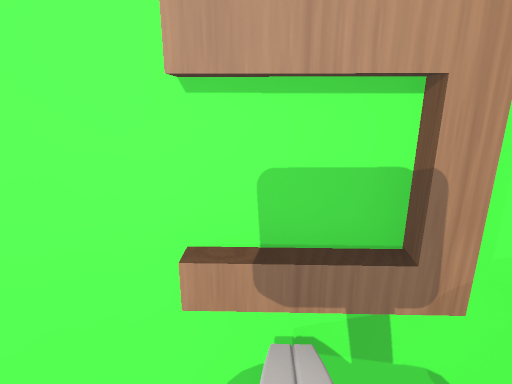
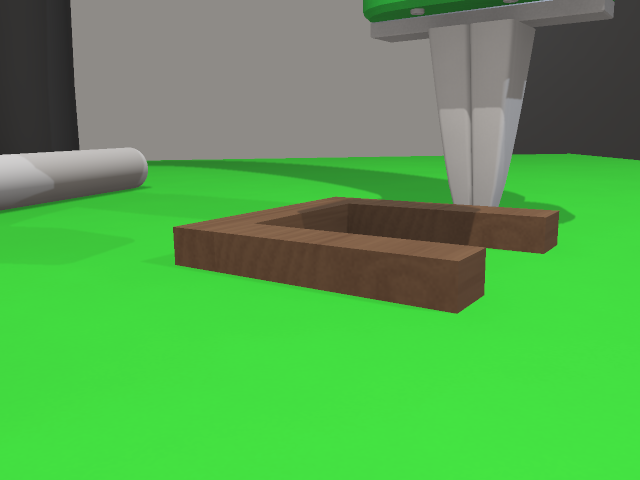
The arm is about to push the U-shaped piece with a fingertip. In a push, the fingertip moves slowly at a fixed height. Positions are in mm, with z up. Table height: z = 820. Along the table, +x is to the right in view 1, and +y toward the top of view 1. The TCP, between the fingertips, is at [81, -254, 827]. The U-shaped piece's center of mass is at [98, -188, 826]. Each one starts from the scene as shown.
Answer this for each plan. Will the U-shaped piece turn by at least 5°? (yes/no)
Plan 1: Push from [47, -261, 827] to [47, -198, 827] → yes
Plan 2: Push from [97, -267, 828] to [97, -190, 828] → no
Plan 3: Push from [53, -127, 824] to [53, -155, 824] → yes
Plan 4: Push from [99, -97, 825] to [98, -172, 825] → no
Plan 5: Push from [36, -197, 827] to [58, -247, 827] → yes
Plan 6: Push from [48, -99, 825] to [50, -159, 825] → yes
